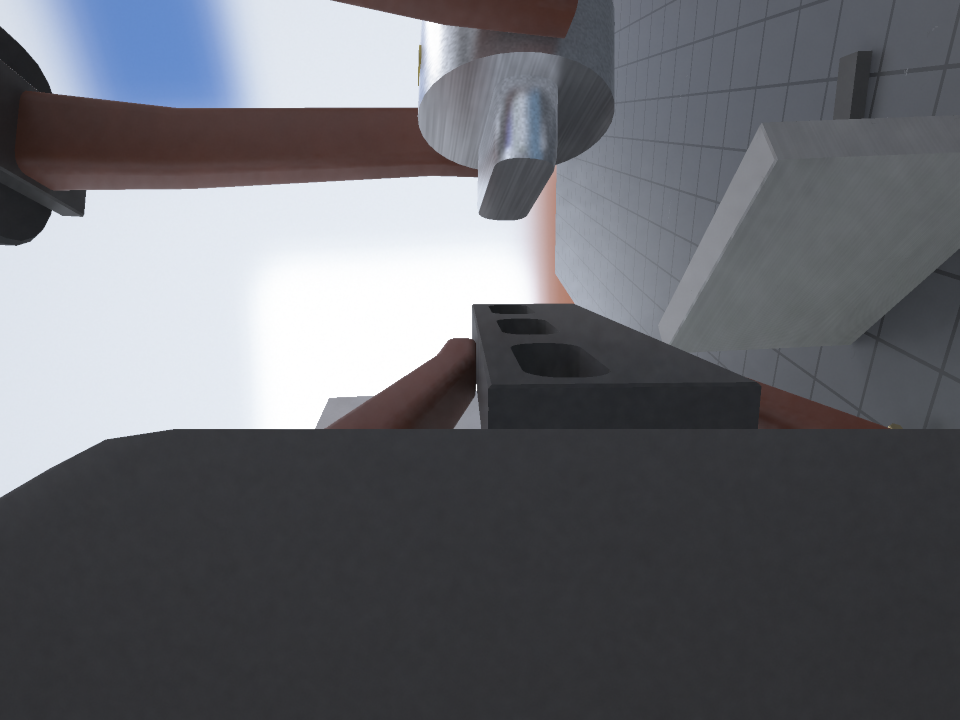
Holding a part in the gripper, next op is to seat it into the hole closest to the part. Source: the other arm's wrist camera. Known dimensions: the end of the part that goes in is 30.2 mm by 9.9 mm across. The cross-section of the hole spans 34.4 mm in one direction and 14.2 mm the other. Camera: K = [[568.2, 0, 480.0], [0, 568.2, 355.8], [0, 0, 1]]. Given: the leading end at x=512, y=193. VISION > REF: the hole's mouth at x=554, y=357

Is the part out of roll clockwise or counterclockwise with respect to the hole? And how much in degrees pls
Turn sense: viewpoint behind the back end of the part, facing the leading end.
5 degrees counterclockwise
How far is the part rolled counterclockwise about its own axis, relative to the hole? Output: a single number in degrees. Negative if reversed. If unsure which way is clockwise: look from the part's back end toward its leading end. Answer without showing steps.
5
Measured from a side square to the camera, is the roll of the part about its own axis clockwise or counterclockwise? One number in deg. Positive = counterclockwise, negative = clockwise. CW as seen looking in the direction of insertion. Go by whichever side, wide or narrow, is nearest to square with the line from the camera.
10
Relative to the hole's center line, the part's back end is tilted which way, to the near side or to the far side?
far side
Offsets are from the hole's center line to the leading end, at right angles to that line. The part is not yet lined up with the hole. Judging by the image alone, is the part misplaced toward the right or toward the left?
Toward the left
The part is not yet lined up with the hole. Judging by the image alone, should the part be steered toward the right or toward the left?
Toward the right
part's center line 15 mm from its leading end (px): x=514, y=110
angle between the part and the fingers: 90 degrees
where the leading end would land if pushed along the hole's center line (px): x=511, y=356
